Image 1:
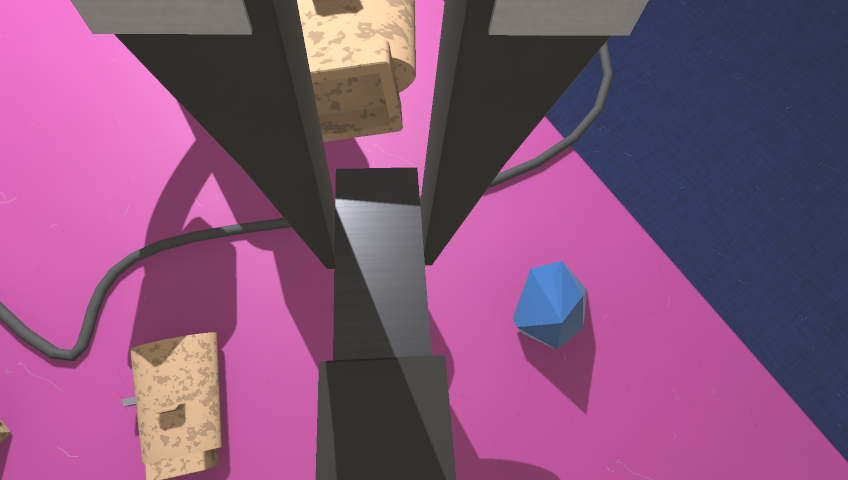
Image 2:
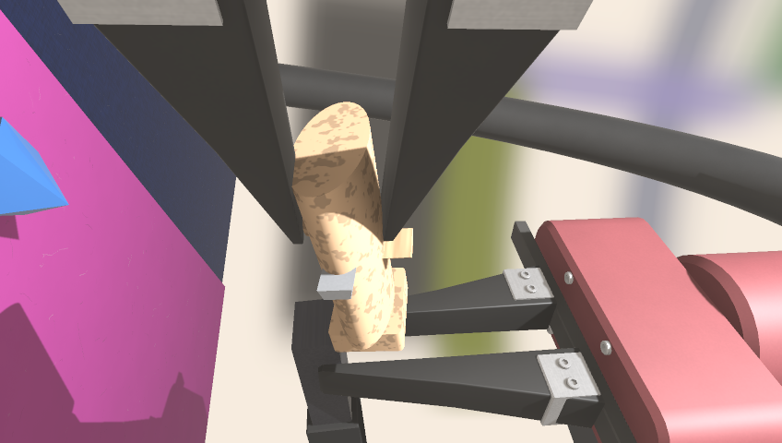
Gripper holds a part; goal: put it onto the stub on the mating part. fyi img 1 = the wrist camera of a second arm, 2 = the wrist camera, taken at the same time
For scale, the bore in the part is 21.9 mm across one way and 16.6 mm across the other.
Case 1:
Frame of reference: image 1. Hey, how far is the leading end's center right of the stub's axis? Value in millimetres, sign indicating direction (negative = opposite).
-9

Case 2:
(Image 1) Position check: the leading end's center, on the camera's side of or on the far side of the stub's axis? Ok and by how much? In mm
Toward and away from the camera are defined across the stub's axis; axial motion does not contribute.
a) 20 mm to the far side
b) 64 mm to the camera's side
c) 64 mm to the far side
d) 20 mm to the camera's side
d

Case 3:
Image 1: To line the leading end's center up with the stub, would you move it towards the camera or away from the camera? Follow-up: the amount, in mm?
away, 20 mm

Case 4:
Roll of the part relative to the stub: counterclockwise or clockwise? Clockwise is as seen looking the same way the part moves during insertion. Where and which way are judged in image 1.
clockwise

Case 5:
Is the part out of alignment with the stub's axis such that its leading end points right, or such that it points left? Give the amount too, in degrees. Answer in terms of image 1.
left, 0.2 degrees

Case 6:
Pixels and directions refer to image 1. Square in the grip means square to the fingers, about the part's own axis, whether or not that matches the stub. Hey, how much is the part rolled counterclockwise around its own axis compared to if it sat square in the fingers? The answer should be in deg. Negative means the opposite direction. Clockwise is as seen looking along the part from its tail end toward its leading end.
-9.7

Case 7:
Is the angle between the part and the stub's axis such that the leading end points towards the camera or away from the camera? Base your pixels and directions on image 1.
towards

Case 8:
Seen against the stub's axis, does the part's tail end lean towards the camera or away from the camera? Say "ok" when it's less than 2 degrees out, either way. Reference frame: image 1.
away
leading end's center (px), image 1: [341, 106]
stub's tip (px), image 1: [377, 185]
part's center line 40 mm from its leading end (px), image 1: [343, 11]
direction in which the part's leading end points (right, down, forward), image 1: [0.07, 0.83, -0.55]
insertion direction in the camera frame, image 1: [0.07, 0.88, -0.47]
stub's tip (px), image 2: [315, 322]
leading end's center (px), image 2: [372, 316]
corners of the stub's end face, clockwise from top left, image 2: [295, 301], [337, 297], [338, 344], [291, 349]
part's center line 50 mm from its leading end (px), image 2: [343, 196]
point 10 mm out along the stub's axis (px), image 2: [311, 303]
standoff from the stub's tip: 9 mm
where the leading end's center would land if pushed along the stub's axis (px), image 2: [374, 334]
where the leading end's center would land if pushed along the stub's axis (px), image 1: [341, 136]
